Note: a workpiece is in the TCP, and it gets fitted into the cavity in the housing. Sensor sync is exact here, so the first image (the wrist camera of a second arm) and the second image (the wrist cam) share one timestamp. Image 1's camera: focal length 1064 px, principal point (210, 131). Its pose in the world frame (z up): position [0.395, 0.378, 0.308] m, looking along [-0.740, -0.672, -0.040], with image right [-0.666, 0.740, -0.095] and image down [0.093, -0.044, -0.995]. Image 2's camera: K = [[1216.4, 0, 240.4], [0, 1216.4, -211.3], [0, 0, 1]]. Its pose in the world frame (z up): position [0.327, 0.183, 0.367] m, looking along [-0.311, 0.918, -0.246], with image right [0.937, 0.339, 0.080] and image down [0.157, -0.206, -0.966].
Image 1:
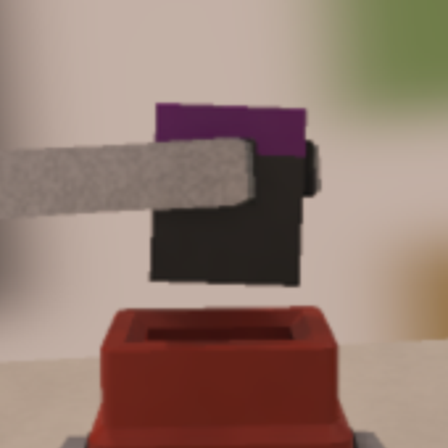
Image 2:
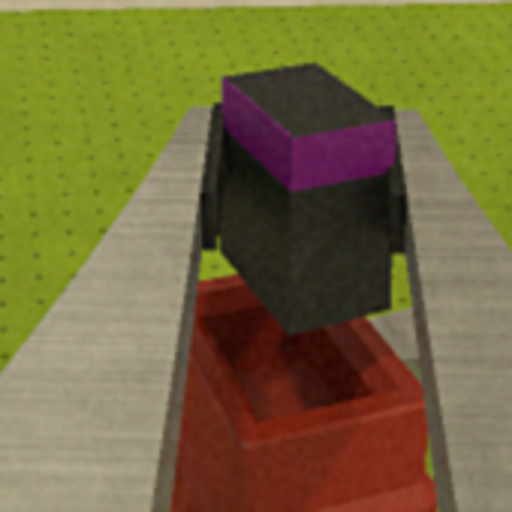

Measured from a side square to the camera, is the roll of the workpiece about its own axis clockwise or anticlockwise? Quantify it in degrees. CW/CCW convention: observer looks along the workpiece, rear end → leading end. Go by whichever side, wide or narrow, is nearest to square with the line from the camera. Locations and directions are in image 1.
2.6 deg anticlockwise
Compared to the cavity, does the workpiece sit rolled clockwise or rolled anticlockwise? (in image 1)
Anticlockwise
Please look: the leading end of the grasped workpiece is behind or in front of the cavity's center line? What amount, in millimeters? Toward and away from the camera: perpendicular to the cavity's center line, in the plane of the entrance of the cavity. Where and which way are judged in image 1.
1.8 mm in front
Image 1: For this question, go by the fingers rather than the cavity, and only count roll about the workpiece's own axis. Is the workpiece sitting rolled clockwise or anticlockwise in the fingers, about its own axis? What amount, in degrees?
26.9 deg anticlockwise
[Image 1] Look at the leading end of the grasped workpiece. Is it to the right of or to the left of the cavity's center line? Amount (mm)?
0.6 mm right
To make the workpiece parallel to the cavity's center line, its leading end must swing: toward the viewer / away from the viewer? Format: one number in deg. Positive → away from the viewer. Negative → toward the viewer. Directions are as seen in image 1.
1.5
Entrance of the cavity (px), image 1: (218, 325)
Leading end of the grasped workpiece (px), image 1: (222, 276)
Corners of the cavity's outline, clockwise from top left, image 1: (147, 315), (289, 312), (297, 335), (140, 338)
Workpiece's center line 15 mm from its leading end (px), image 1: (227, 151)
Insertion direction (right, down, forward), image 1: [0.02, 1.00, 0.04]
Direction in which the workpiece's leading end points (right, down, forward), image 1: [-0.04, 1.00, 0.02]
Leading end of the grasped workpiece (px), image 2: (301, 281)
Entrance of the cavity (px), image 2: (284, 340)
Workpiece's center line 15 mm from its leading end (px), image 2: (304, 146)
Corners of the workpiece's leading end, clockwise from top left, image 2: (220, 253), (312, 233), (391, 310), (289, 336)
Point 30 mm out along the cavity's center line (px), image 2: (302, 73)
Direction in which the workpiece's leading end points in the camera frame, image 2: [-0.01, 0.99, 0.13]
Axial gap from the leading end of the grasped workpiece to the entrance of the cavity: 6.2 mm
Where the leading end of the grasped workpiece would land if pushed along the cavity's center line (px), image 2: (298, 334)
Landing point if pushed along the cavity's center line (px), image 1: (223, 328)
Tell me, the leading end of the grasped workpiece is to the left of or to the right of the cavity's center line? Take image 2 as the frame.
Right
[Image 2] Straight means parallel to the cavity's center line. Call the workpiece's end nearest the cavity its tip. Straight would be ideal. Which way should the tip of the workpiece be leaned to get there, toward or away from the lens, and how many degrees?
Away from the lens, 2.2°
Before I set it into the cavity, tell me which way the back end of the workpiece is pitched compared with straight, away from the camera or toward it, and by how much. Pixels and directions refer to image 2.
Away from the camera by 2.2°
